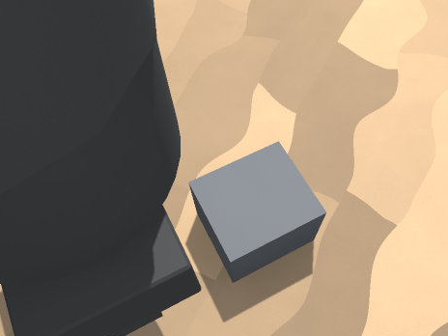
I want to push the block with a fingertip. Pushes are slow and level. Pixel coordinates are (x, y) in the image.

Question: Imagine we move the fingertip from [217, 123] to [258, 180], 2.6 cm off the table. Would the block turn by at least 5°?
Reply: Yes
